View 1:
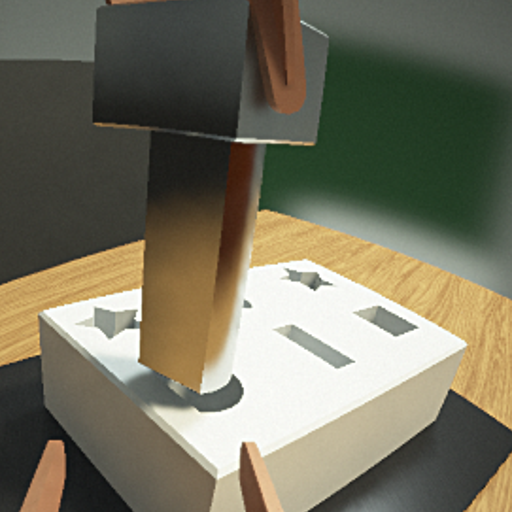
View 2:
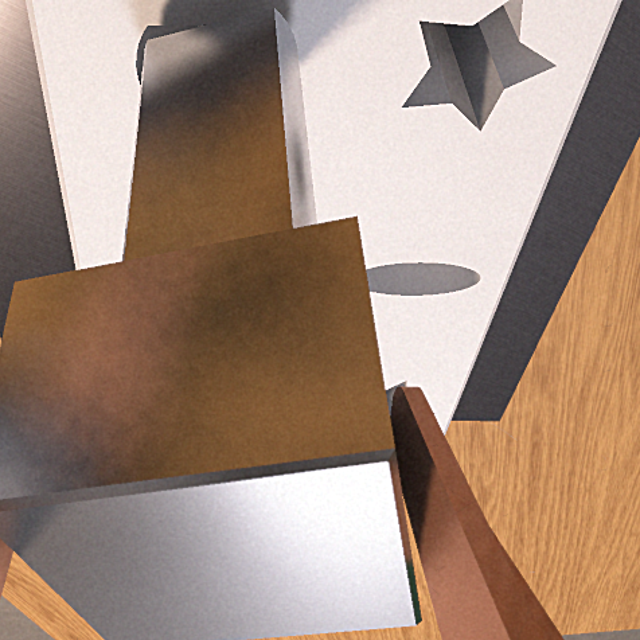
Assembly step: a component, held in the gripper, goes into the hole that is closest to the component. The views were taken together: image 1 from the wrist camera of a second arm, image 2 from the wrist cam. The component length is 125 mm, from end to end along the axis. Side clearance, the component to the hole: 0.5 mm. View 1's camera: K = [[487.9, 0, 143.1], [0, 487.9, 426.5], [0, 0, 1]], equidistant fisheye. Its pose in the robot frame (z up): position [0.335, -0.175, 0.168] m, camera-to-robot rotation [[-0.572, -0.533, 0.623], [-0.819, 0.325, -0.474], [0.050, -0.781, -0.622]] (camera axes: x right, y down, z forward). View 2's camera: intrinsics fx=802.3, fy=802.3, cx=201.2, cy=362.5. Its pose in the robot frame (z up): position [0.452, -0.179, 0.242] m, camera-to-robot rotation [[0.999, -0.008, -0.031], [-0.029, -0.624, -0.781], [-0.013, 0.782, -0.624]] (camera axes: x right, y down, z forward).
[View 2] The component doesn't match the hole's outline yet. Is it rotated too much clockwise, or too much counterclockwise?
It's rotated too much counterclockwise.
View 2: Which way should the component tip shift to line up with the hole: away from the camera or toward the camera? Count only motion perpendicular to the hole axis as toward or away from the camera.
Away
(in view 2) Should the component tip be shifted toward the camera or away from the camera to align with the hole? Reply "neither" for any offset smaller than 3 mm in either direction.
Away
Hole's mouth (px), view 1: (197, 384)
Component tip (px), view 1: (184, 369)
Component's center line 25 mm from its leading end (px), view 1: (191, 309)
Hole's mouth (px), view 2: (211, 67)
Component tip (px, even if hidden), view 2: (220, 62)
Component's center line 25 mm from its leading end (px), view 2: (221, 126)
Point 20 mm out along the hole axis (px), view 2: (210, 115)
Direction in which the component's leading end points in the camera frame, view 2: [0.01, -0.78, 0.62]
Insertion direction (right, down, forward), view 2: [0.01, -0.78, 0.62]
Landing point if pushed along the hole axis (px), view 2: (220, 45)
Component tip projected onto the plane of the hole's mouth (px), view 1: (182, 386)
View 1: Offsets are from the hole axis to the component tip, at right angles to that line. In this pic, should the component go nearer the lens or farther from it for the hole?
Farther
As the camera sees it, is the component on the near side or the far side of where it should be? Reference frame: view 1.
the near side
